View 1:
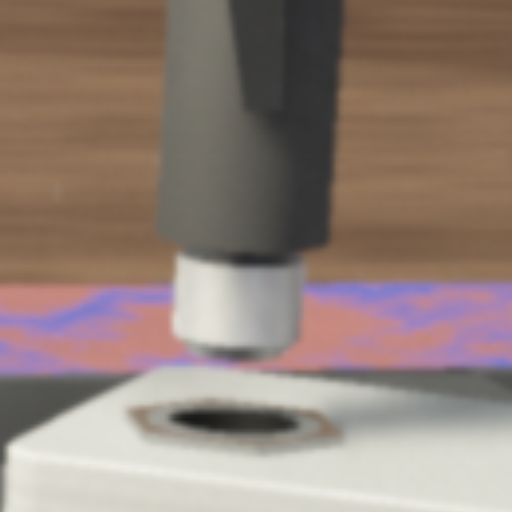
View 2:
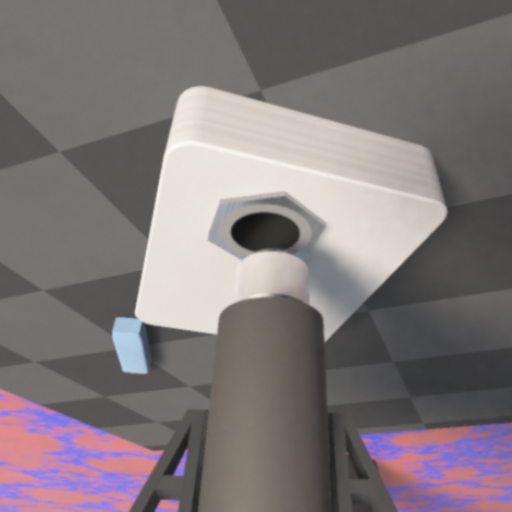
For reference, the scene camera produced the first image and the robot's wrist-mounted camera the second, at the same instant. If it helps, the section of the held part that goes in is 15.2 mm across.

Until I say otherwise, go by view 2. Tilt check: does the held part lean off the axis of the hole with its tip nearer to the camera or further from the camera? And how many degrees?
0°
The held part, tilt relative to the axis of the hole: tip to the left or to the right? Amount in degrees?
0°
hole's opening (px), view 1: (234, 421)
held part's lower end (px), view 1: (236, 353)
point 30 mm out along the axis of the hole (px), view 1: (248, 172)
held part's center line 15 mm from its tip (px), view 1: (243, 229)
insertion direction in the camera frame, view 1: [-0.06, 0.97, 0.23]
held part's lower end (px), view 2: (273, 262)
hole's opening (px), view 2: (265, 233)
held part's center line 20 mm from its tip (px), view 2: (270, 351)
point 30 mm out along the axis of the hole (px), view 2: (259, 362)
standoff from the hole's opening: 7.9 mm
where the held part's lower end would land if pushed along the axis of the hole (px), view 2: (273, 233)
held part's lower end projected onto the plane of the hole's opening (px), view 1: (232, 418)
